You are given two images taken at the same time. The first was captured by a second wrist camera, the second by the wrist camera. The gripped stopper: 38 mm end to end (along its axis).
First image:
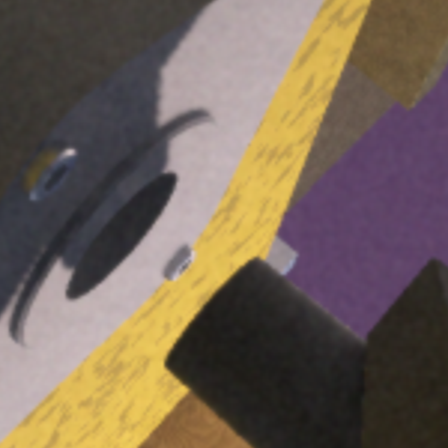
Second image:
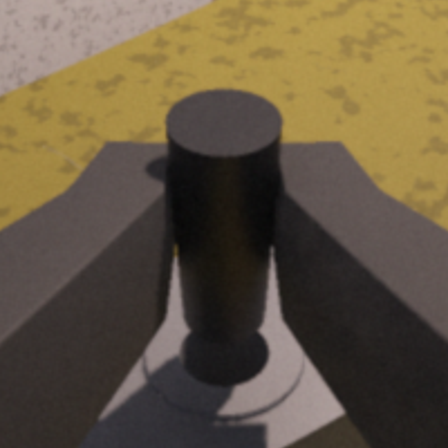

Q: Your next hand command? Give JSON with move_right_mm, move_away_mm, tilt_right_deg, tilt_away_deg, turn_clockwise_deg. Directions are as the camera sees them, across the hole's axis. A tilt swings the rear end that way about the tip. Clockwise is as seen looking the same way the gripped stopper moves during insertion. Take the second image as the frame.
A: {"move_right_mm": 0.1, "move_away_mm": 0.0, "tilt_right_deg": 0, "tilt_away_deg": 0, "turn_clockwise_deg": 0}
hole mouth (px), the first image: (122,236)
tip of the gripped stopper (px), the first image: (211,312)
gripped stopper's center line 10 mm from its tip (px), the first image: (298,385)
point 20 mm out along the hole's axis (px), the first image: (292,381)
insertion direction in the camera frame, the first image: [-0.76, -0.65, -0.07]
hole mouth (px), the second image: (224,352)
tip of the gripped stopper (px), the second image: (224,312)
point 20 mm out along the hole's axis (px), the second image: (224,273)
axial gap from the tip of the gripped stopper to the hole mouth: 11 mm
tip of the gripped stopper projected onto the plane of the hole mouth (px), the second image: (224,352)
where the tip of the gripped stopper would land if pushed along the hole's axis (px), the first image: (122,235)
